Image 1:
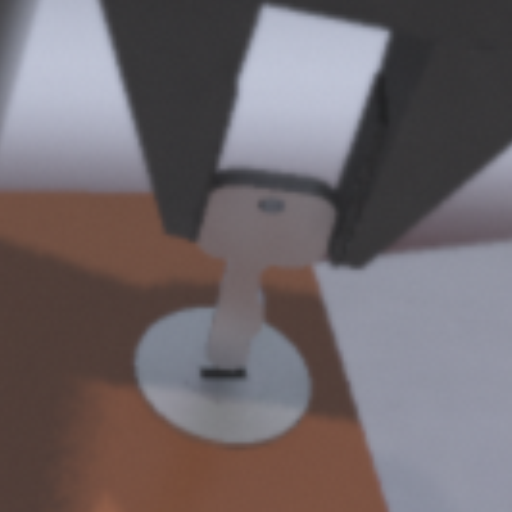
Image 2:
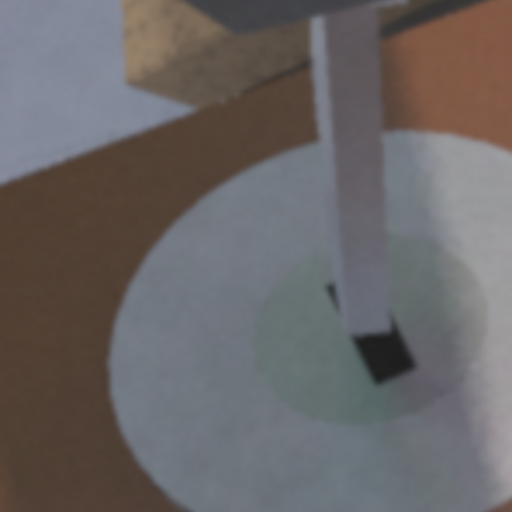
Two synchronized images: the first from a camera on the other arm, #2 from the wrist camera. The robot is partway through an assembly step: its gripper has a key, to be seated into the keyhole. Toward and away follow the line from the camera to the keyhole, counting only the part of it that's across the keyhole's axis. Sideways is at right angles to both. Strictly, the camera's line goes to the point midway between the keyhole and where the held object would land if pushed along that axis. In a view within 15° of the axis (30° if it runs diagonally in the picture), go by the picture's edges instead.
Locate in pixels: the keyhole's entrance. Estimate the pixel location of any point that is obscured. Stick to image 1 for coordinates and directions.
(223, 373)
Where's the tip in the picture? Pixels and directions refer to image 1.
(226, 363)
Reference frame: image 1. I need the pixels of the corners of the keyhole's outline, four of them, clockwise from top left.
(198, 367), (245, 367), (248, 379), (201, 380)
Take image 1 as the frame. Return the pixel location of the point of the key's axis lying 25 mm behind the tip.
(248, 284)
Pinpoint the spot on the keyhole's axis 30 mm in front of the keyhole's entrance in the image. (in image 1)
(261, 248)
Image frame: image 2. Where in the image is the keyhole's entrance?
(371, 327)
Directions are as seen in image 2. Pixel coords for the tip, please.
(359, 305)
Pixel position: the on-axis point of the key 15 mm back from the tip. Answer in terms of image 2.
(349, 149)
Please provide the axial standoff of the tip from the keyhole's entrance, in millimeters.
2
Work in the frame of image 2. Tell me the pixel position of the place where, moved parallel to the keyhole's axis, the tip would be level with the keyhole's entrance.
(370, 327)
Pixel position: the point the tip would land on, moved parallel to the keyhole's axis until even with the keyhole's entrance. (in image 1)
(223, 373)
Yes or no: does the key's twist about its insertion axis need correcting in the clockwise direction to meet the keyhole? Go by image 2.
No
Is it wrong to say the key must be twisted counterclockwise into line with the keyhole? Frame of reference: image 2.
No
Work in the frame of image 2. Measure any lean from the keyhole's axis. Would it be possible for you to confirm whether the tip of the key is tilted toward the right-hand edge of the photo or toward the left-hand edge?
It is tilted toward the left-hand edge.
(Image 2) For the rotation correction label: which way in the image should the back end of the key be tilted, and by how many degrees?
Left, 11.4°
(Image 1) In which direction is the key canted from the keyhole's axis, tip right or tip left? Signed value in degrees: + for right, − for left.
0.9
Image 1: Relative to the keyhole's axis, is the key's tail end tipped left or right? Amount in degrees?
0.9 deg left
